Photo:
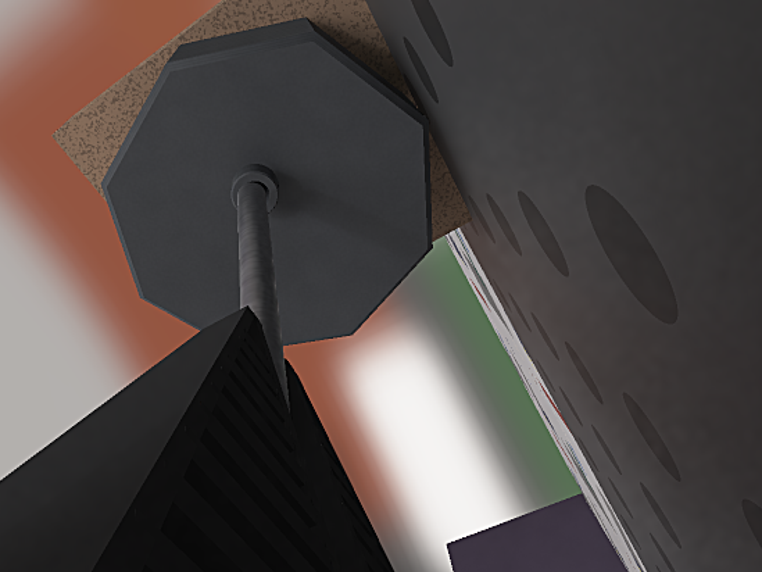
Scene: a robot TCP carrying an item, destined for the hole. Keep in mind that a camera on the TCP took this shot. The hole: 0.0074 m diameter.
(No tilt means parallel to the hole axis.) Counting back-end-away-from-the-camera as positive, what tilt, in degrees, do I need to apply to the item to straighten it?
-5 degrees
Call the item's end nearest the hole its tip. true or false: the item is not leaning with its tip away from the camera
true
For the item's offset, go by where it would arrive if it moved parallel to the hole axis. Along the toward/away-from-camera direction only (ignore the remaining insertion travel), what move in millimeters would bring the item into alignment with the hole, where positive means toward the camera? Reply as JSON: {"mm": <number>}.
{"mm": -2.3}
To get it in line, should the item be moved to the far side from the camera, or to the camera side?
To the far side from the camera, 2.3 mm.
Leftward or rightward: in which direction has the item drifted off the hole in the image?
Leftward
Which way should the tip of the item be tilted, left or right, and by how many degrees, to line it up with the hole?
Right, 2 degrees
